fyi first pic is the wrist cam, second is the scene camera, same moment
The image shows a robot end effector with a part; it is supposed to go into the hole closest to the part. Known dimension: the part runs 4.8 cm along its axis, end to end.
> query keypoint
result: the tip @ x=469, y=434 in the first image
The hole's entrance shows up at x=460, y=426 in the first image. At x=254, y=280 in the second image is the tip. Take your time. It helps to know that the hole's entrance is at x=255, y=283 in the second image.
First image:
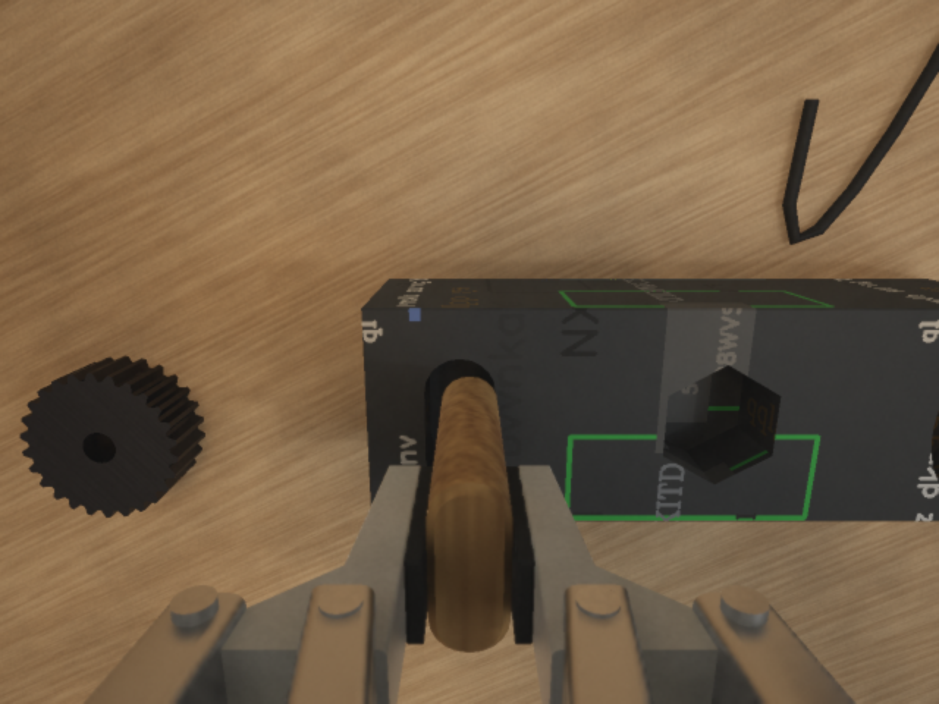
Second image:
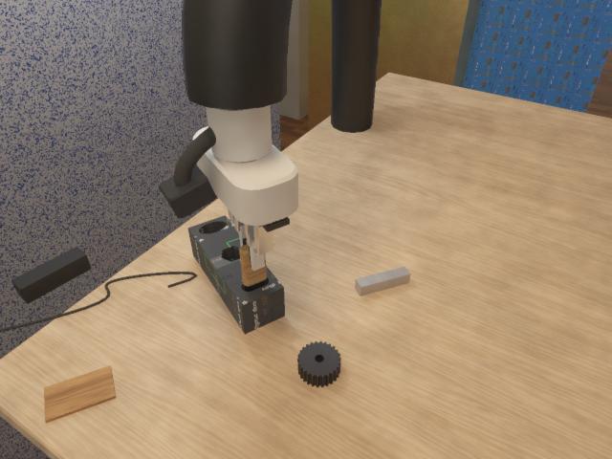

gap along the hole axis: 2.8 mm
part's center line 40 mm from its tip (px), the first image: x=469, y=541
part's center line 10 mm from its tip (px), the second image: x=254, y=273
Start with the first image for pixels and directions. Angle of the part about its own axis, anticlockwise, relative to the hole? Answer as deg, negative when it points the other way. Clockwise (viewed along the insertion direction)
0
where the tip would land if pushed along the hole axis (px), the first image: x=469, y=429
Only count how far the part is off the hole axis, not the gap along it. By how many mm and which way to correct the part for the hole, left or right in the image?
2.1 mm left
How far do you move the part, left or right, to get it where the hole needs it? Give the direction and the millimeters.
2.1 mm left
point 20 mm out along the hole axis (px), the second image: x=254, y=269
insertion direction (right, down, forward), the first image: [0.00, -0.26, 0.97]
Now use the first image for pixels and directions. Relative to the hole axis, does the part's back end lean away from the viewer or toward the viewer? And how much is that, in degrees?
0°
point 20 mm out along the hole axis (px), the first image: x=458, y=467
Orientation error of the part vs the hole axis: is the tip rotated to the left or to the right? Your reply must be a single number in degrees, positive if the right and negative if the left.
0
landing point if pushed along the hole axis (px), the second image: x=255, y=282
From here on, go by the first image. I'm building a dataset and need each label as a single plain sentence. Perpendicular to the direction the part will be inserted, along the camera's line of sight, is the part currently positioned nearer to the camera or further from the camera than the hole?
It is positioned further from the camera.
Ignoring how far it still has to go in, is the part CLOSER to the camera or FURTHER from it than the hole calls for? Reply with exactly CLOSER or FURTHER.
FURTHER
